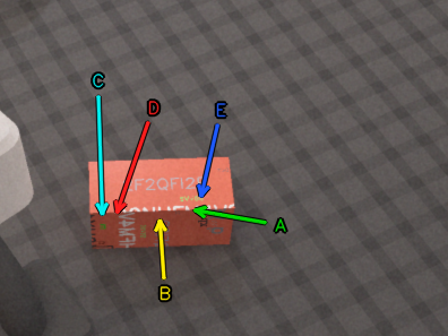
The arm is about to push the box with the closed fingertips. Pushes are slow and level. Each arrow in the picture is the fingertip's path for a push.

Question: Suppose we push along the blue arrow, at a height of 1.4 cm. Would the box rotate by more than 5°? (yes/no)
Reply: yes
